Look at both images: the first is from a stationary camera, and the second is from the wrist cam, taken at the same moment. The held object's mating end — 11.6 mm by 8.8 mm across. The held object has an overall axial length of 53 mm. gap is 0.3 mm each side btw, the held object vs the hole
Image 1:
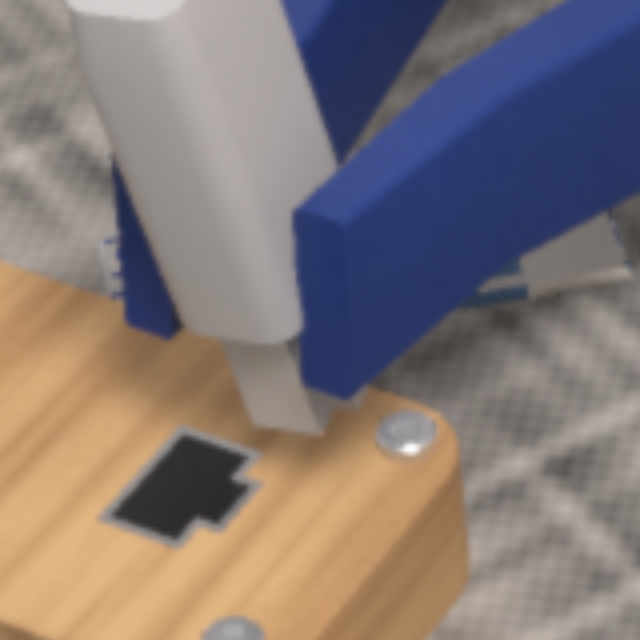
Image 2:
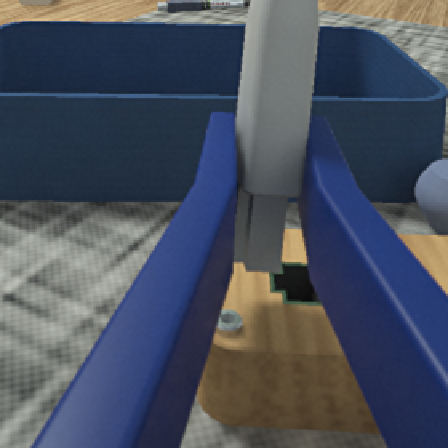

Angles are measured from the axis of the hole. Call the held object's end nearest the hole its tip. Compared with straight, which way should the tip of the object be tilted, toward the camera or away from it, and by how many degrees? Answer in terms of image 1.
Toward the camera, 5°
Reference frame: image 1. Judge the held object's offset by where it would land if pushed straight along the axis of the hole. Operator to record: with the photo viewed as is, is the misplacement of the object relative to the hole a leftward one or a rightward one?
Rightward
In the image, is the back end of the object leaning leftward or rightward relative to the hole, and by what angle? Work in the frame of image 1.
Leftward, 9°
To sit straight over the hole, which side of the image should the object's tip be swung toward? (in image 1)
Left
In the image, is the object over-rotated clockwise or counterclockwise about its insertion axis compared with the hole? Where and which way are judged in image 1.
counterclockwise
